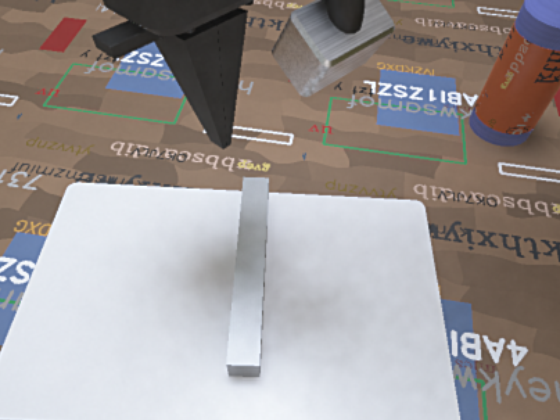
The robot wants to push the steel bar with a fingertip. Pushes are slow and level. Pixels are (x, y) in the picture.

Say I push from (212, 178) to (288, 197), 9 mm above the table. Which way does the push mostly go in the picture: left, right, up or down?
right

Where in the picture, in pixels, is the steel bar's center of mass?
(250, 267)

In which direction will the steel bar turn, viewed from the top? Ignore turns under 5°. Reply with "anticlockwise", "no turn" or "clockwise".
clockwise
